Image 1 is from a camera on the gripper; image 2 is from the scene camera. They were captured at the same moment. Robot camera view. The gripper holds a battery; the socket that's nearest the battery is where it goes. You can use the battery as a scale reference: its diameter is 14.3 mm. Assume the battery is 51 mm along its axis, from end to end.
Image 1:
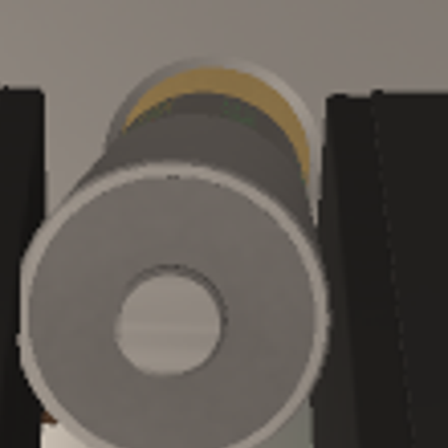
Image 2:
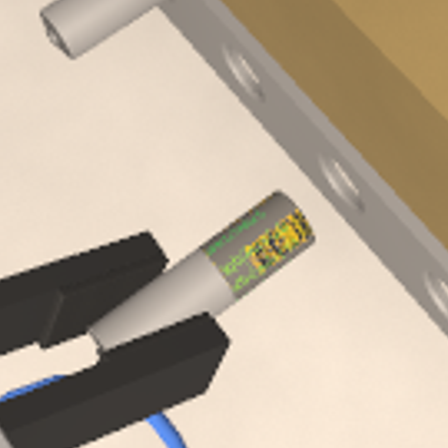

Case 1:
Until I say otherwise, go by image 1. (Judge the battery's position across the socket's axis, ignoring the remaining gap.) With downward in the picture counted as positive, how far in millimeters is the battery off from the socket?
+1 mm
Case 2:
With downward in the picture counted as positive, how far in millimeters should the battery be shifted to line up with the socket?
-1 mm
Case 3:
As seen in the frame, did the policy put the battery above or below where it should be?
Below
